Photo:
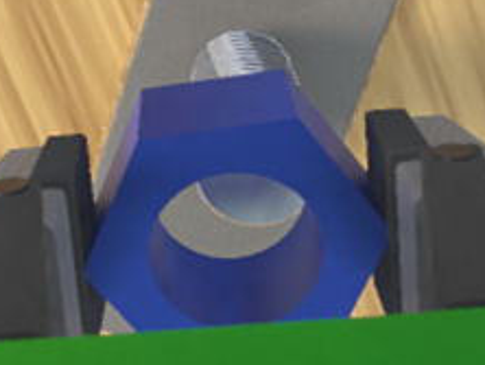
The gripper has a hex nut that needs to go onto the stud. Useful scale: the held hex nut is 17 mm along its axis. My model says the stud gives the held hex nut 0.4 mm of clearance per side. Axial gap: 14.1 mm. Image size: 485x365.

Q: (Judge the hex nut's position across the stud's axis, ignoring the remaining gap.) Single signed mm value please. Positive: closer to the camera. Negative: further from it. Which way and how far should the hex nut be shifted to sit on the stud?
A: -3.2
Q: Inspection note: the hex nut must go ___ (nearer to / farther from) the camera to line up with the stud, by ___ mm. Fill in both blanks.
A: Farther from, 3.2 mm
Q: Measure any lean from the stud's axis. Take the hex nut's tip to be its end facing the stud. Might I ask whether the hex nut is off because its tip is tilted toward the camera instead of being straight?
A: Yes
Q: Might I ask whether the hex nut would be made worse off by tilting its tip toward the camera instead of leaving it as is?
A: Yes
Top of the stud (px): [257, 168]
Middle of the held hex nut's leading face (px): [228, 189]
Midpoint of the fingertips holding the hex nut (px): [231, 210]
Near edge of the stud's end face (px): [250, 110]
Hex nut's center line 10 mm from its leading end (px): [233, 224]
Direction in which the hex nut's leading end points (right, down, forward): [0.01, -0.29, 0.96]
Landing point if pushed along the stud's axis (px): [225, 151]
